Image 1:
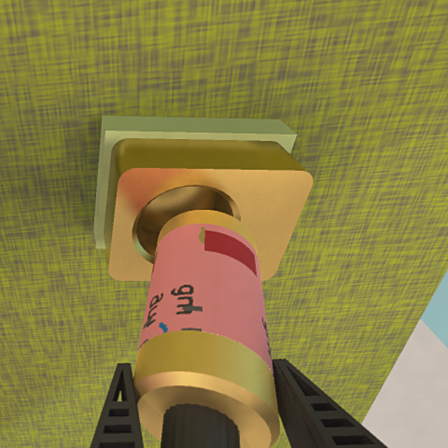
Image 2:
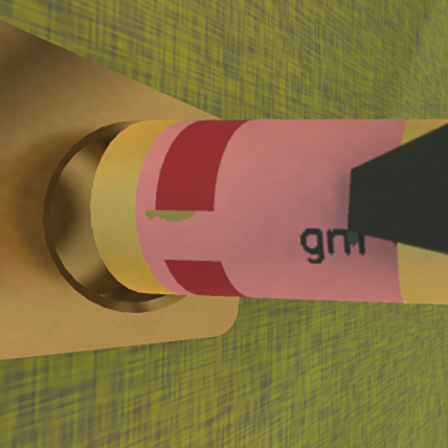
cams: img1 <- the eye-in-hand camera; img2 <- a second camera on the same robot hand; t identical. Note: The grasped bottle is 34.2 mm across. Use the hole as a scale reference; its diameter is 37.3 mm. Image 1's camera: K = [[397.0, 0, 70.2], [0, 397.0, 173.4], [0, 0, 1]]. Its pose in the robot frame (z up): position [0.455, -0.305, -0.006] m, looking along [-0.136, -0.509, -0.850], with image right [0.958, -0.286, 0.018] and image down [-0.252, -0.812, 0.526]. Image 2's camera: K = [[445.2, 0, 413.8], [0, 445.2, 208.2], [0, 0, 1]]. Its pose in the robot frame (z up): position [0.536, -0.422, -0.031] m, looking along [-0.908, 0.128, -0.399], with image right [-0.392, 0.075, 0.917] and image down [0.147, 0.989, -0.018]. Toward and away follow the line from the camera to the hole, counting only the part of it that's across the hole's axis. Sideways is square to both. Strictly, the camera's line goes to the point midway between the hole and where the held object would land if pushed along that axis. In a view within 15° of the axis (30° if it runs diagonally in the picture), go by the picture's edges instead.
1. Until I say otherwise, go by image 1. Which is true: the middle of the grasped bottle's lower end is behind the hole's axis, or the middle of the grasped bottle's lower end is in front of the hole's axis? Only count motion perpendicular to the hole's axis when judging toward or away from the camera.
behind

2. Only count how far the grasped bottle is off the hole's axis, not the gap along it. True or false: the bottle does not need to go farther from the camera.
True

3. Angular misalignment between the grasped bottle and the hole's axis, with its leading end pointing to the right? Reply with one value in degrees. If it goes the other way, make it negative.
16

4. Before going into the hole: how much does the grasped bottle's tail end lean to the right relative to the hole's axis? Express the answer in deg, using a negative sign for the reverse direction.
-16

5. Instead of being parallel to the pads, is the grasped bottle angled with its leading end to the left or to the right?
right
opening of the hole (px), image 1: (185, 229)
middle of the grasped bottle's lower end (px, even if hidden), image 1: (205, 244)
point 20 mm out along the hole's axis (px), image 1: (201, 268)
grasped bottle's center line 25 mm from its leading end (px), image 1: (204, 295)
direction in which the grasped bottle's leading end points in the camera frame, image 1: [0.29, -0.51, 0.81]
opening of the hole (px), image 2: (152, 216)
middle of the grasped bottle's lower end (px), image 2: (151, 206)
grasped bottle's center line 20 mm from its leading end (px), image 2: (246, 208)
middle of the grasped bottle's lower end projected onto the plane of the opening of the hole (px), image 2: (128, 207)
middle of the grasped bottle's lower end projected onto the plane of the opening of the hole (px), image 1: (199, 232)
